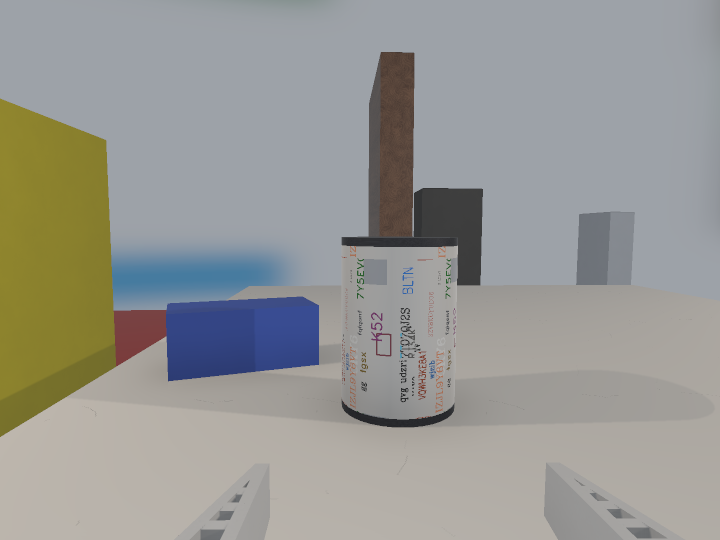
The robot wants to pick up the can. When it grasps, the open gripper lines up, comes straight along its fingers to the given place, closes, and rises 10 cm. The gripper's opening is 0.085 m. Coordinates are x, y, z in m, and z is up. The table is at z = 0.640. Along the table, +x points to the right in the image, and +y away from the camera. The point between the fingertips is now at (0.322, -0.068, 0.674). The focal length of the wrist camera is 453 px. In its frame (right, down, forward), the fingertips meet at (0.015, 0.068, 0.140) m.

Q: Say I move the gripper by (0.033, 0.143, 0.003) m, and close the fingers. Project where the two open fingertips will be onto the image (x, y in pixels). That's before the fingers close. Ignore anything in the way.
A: (368, 354) and (505, 354)

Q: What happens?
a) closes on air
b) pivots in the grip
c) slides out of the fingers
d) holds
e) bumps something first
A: e
